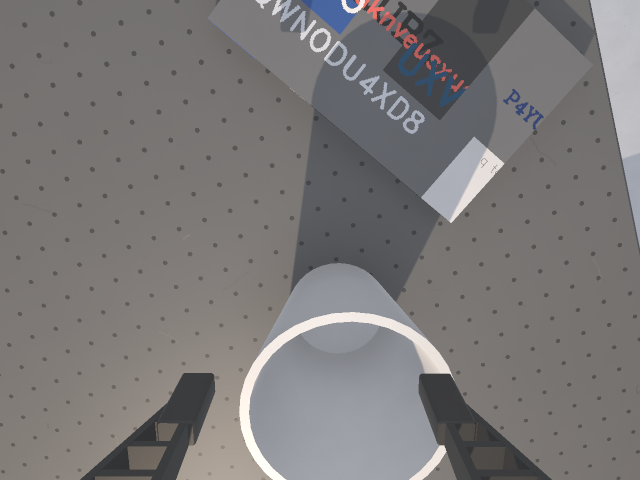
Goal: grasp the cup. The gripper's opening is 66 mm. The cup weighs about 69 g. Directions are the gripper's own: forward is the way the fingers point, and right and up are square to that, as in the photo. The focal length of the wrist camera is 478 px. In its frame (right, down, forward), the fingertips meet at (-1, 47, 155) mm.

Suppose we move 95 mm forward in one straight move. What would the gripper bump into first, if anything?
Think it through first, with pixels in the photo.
Path of the gripper's tip: (316, 383) to (317, 285)
Height above the table: 109 mm to 14 mm
After 12 mm, a finger hits the cup at (439, 370).
Answer: The cup
